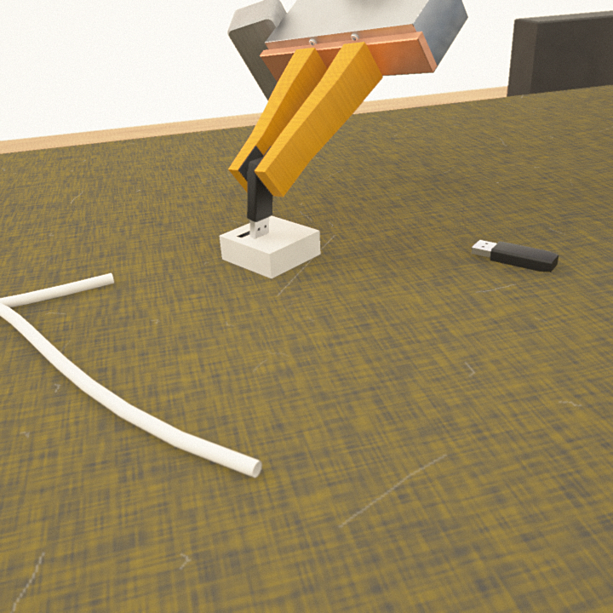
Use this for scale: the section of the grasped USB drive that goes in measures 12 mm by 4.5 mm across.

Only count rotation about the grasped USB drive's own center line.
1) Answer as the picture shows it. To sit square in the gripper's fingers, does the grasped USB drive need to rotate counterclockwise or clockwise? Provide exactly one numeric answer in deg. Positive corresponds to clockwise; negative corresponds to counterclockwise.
0
